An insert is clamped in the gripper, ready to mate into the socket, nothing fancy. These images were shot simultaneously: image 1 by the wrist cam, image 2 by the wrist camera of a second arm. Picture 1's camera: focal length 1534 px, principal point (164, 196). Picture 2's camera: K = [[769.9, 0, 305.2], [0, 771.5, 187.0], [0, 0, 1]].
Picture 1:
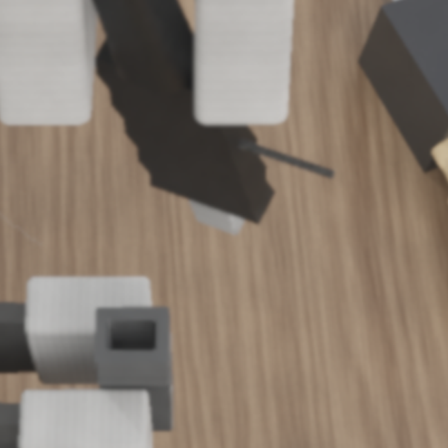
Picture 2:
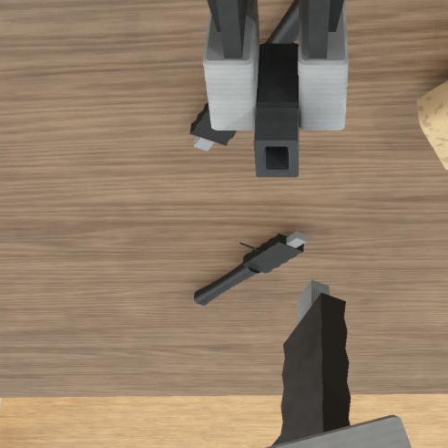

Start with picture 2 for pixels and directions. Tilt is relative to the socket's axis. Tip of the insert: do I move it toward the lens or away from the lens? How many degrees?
Toward the lens, 11.1°
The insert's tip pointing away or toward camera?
away
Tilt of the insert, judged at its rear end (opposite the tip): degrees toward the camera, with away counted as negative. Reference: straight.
11.1°
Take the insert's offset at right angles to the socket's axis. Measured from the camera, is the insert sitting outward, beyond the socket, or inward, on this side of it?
Outward
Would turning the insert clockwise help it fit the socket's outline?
No.
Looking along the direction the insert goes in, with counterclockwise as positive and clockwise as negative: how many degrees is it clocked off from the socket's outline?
-26.7°
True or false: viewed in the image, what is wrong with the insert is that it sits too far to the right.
True
